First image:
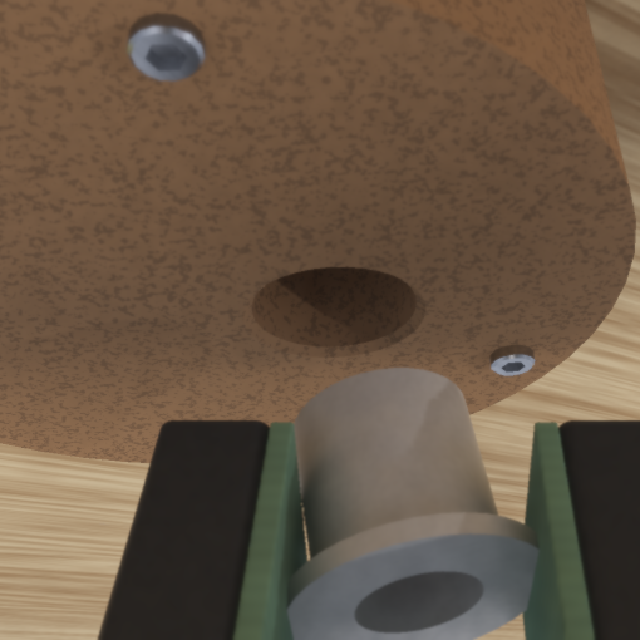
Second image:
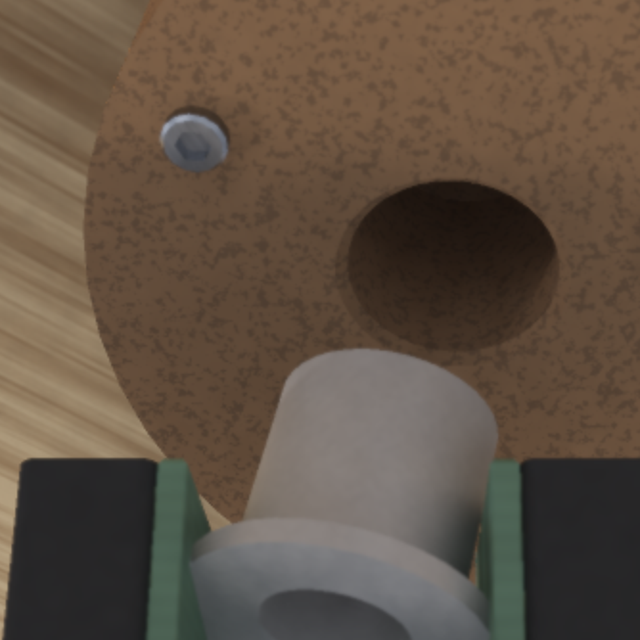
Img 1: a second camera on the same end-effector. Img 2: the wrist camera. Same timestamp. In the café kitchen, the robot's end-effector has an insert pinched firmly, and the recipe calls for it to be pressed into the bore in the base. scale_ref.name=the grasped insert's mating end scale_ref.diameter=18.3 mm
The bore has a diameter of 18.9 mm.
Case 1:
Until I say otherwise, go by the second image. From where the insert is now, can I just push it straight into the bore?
No. Tilt the insert's back end 6 deg to the right and 11 deg toward the viewer, pivoting on its leading end. Move the insert 4.0 mm to the right and 3.8 mm toward the viewer. Then guide it straight in.
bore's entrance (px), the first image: (335, 315)
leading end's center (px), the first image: (380, 423)
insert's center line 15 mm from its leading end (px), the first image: (408, 553)
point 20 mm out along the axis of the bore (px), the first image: (343, 482)
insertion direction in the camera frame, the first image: [-0.08, -0.86, 0.50]
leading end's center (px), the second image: (389, 419)
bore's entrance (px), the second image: (452, 277)
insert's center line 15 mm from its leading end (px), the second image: (349, 573)
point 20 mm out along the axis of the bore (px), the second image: (438, 433)
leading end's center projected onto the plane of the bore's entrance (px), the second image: (403, 305)
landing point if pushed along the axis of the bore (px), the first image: (371, 298)
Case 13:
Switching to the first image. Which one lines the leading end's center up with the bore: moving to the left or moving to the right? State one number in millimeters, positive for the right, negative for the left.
-4.2
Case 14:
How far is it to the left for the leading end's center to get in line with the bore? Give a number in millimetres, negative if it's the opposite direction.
4.2
